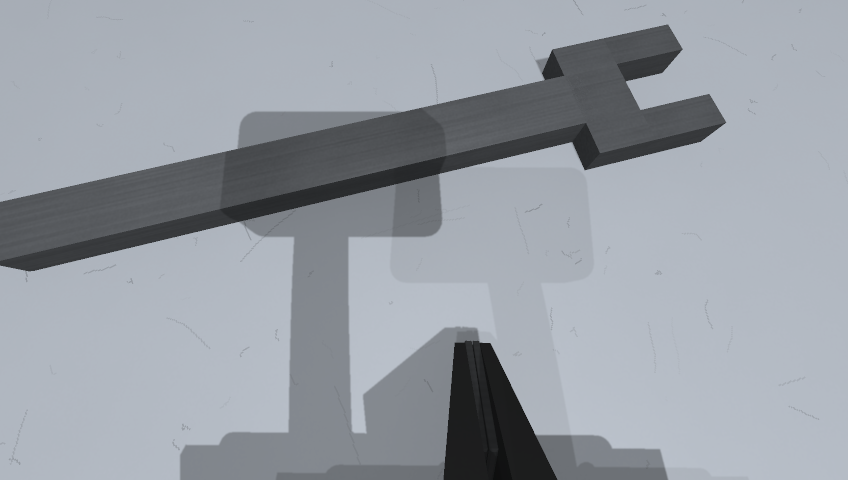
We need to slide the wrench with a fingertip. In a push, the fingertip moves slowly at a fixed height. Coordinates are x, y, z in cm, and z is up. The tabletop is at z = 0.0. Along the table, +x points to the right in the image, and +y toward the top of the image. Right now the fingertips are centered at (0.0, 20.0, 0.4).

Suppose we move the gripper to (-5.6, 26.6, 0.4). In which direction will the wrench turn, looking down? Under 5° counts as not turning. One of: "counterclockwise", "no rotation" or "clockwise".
clockwise

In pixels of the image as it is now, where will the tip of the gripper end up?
(286, 136)

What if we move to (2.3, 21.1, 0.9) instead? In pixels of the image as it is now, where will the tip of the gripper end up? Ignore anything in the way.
(562, 310)
